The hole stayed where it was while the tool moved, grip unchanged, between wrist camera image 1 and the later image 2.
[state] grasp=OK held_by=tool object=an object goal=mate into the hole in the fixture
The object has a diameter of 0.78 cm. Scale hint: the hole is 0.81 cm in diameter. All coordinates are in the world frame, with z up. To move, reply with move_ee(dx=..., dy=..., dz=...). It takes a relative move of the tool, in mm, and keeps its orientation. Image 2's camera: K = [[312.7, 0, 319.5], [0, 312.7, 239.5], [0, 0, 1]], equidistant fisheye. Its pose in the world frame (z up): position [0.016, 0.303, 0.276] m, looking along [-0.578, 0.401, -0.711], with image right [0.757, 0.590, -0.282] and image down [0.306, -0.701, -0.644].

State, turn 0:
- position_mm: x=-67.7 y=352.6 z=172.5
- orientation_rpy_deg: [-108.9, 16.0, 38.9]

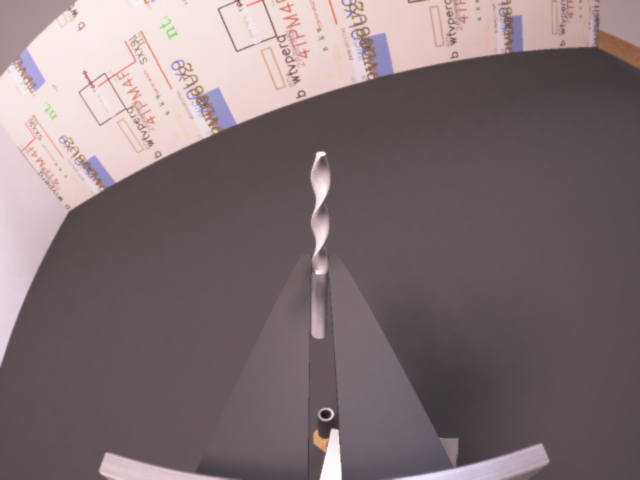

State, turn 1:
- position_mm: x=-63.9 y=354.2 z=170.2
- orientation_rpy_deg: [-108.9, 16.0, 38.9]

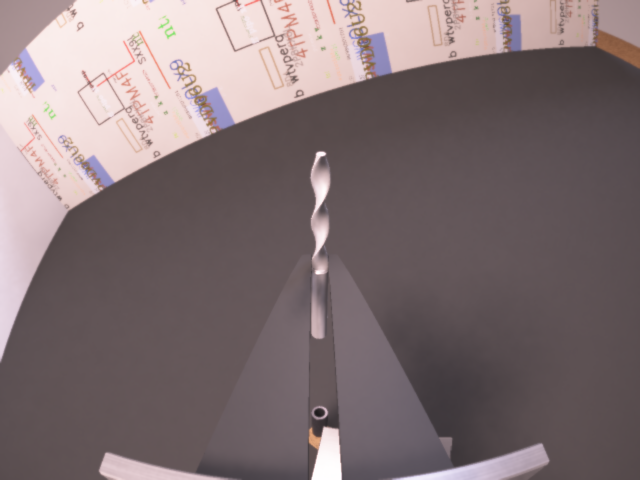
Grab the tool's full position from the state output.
x=-63.9 y=354.2 z=170.2

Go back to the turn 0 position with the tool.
move_ee(dx=-3.8, dy=-1.6, dz=2.3)

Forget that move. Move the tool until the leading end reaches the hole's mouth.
move_ee(dx=0.1, dy=-34.6, dz=-72.7)
